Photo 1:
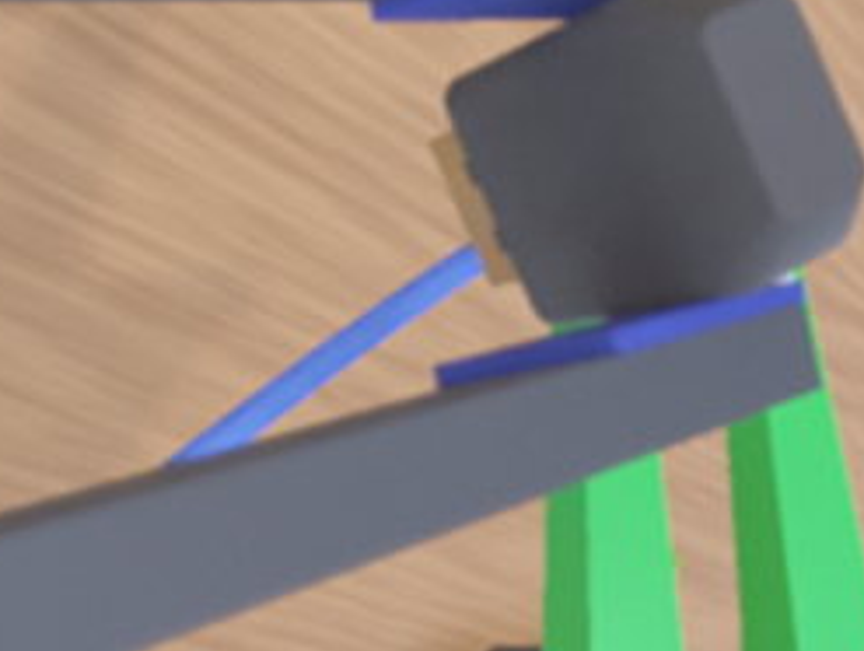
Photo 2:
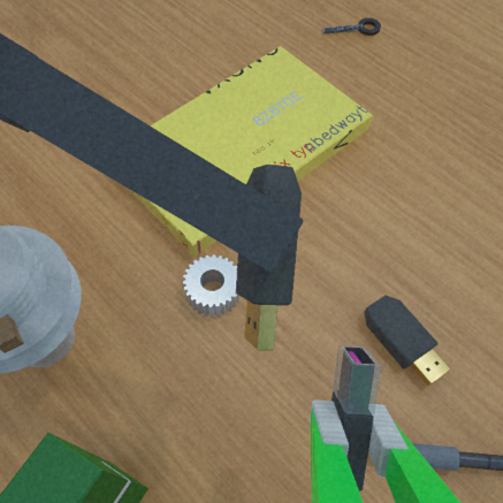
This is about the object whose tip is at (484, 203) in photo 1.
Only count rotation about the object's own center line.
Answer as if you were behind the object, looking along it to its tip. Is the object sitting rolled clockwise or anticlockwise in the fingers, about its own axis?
anticlockwise
